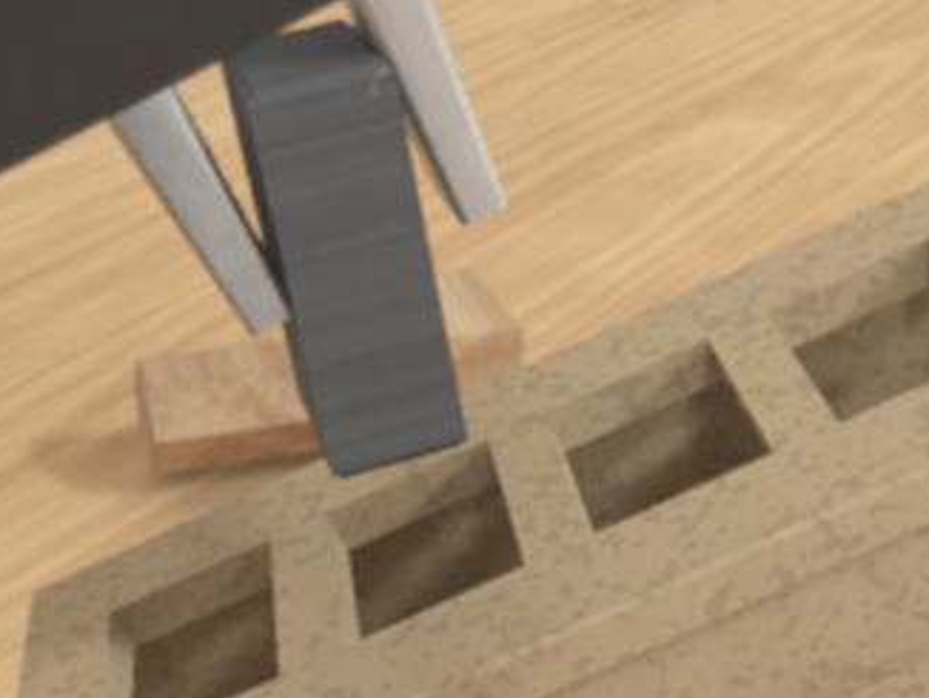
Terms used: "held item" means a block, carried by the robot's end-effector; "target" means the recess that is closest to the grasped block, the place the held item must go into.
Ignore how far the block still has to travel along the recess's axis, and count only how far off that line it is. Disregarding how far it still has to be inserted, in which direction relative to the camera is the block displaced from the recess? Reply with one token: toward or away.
away
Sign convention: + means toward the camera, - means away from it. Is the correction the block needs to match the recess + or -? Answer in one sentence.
The correction is +.
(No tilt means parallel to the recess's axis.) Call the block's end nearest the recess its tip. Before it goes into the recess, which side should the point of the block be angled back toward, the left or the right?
It should be angled back toward the right.
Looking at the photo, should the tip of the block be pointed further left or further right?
It should be pointed further right.
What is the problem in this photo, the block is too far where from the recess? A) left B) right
B
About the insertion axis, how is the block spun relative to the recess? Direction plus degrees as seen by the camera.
CCW 7.4°
